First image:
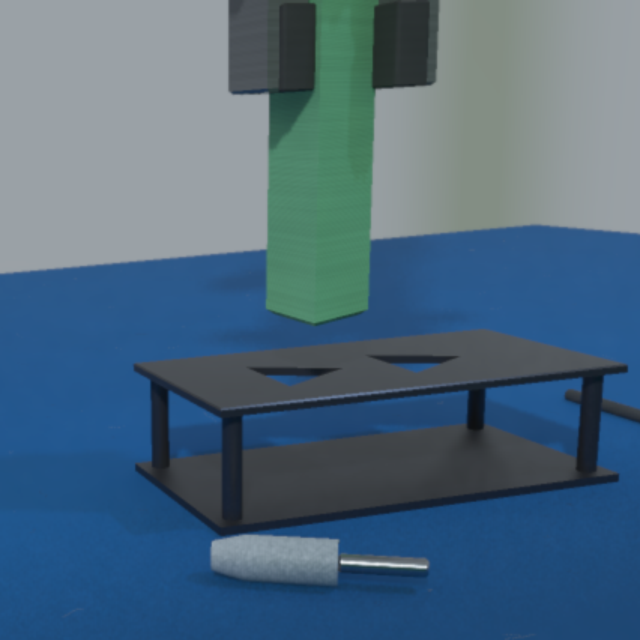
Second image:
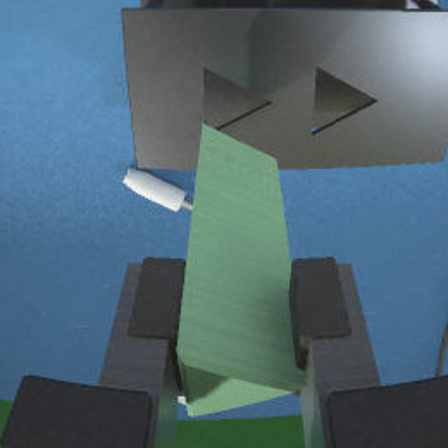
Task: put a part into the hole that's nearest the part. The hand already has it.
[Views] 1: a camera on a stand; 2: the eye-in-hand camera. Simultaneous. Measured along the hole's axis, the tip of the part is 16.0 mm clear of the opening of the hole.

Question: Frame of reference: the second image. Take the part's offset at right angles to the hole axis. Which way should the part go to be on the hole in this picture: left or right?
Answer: left

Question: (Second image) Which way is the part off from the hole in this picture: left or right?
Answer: right

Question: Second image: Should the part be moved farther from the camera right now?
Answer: No

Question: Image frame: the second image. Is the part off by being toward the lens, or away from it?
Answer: Away from the lens, 10.4 mm.

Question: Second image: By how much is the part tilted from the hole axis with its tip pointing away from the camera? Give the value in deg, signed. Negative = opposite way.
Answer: 0
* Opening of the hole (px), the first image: (292, 373)
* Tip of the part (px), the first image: (315, 318)
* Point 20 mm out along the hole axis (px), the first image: (293, 296)
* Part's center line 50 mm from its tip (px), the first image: (320, 109)
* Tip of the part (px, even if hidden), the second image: (228, 157)
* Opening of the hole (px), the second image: (227, 102)
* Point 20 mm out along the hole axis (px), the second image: (225, 134)
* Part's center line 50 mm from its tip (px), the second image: (226, 282)
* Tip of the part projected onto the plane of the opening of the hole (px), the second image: (229, 130)
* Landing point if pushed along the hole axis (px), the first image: (314, 381)

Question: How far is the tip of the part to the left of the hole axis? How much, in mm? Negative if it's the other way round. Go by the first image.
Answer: -5.5
